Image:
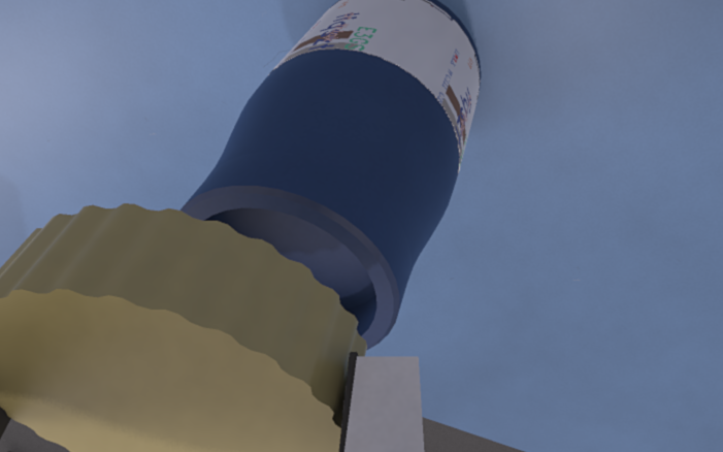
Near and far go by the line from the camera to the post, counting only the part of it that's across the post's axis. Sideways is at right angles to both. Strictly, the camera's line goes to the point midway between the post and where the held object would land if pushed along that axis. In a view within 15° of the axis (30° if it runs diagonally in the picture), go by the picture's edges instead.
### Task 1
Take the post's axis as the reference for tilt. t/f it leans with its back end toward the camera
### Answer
false

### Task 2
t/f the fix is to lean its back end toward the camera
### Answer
true

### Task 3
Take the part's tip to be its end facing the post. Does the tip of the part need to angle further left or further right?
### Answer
Further right

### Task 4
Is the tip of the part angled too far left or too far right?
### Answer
Too far left

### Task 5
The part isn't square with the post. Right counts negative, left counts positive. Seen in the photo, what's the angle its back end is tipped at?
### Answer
-5°

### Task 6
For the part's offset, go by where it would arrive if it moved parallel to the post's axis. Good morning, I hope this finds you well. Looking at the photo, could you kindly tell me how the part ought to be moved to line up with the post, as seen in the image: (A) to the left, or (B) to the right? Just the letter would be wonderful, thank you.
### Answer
B

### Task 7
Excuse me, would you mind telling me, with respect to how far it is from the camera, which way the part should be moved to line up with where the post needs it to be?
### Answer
Farther from the camera
